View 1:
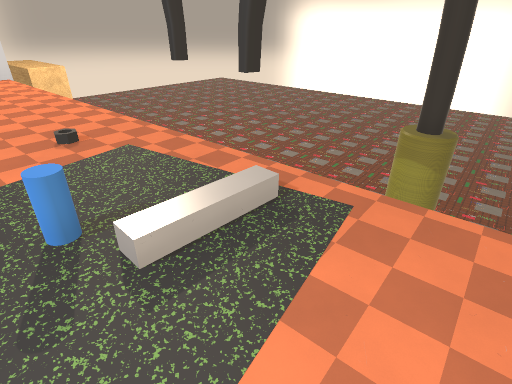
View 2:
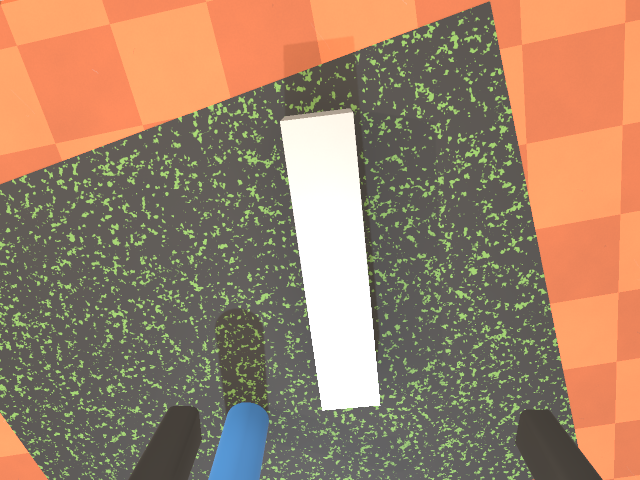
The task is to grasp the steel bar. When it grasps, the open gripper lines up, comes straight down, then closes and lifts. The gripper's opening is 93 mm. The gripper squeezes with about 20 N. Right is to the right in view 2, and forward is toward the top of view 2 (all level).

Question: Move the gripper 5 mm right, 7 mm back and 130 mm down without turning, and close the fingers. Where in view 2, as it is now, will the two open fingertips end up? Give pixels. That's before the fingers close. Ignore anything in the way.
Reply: [269, 269] and [432, 270]

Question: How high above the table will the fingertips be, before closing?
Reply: 16 mm

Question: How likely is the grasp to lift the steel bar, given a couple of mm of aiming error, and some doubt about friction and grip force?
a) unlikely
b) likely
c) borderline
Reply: b
